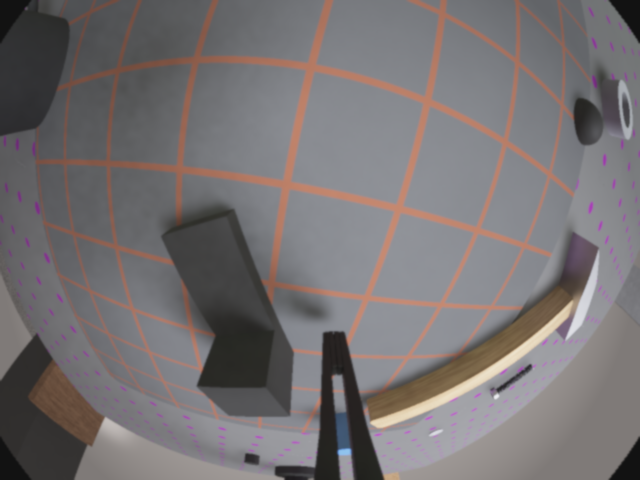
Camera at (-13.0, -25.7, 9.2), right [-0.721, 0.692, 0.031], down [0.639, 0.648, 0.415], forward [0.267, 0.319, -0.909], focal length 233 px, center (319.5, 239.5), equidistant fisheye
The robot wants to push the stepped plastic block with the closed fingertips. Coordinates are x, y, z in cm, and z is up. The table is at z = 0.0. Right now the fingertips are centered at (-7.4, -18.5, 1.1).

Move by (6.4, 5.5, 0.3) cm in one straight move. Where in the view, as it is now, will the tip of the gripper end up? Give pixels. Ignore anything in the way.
(318, 408)

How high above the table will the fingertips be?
1.4 cm

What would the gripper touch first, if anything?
Nothing
